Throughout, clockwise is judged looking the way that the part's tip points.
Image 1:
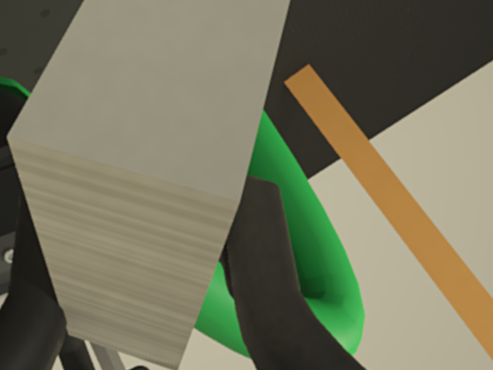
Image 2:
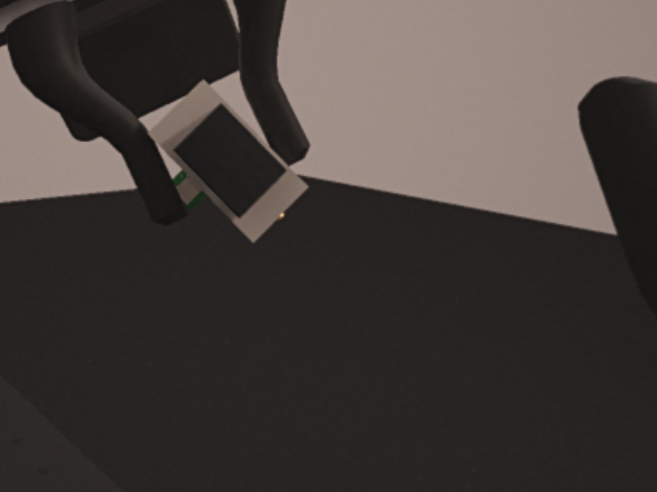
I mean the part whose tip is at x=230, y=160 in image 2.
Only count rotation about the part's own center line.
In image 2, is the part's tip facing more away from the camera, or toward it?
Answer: Toward

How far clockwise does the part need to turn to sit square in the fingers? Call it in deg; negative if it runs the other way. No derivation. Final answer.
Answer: -19

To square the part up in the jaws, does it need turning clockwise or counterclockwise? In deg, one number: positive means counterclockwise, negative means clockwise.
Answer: 19
